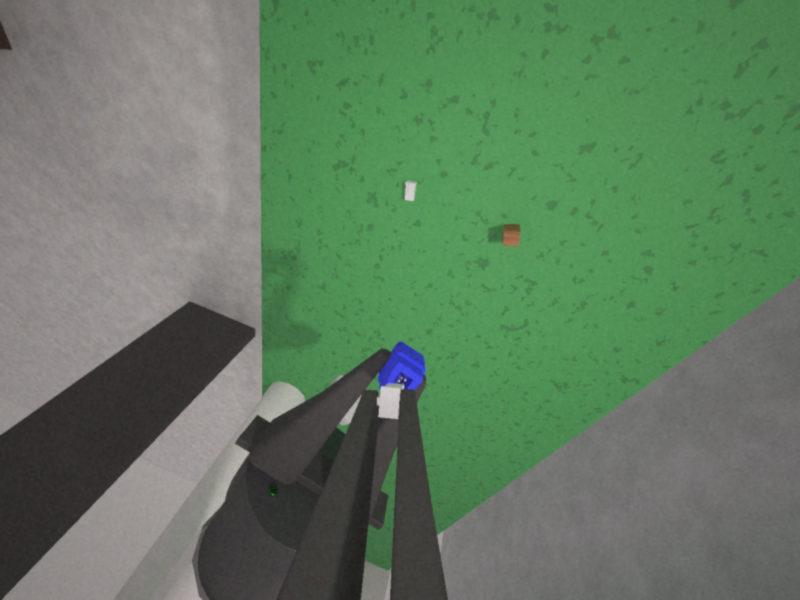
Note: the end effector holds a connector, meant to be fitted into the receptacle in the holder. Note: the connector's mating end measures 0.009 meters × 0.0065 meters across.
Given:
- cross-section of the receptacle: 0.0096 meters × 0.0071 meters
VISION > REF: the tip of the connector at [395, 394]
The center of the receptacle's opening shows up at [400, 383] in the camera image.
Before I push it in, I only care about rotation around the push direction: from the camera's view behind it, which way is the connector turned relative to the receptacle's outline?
Counterclockwise

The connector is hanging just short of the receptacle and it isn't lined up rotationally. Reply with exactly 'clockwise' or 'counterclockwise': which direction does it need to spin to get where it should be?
clockwise

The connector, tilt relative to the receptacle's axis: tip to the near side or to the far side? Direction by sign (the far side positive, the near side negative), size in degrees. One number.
20.2

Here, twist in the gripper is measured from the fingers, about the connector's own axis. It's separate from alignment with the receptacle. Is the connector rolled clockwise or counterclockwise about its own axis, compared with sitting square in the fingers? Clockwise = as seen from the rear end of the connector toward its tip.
clockwise

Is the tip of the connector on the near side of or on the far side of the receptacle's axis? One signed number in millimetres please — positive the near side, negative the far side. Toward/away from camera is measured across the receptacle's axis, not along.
0.3

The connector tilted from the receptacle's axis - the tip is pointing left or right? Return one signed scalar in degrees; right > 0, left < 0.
5.9

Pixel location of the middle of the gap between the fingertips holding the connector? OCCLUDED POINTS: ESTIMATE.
[389, 400]

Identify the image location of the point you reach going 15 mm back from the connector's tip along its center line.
[390, 401]

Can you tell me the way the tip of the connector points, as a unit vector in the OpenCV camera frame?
[0.11, 0.15, 0.98]

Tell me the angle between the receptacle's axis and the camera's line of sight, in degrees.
27.4°

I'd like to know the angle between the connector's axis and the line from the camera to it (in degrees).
11.1°

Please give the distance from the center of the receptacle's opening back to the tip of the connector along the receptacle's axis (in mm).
10.6 mm

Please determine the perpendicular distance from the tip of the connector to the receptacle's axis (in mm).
1.9 mm
